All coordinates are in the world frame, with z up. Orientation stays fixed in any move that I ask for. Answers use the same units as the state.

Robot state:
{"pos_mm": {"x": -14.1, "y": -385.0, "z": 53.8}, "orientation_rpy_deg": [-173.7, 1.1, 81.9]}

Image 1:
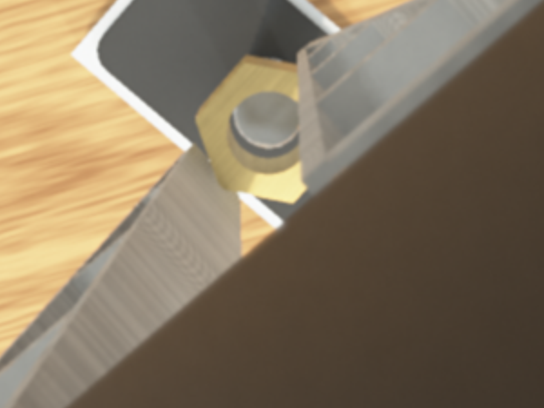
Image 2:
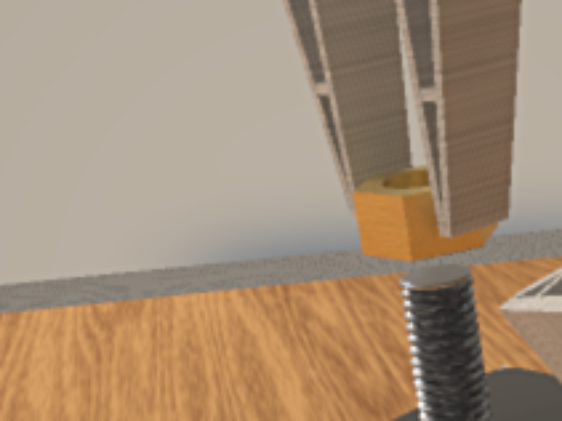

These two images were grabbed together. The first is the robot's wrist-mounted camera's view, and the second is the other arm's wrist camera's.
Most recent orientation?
[-173.7, 1.1, 81.9]
